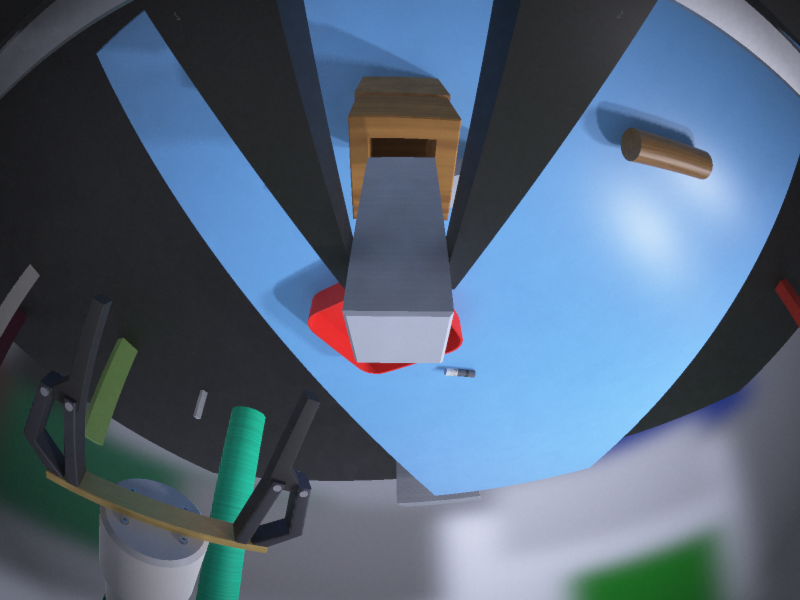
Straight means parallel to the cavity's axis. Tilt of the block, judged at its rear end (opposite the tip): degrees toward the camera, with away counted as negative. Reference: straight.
-5.3°

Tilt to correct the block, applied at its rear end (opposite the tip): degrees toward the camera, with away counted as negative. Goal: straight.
5.3°

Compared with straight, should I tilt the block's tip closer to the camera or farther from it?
Farther from the camera.

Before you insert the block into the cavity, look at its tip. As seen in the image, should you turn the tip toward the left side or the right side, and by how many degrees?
The left side, 2.1 degrees

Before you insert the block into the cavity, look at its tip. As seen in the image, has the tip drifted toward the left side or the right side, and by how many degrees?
The right side, 2.1 degrees

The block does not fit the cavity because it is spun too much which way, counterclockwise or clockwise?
counterclockwise

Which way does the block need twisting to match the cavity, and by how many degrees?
Clockwise, 2.3°

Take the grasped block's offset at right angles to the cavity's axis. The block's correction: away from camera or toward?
Away from the camera.
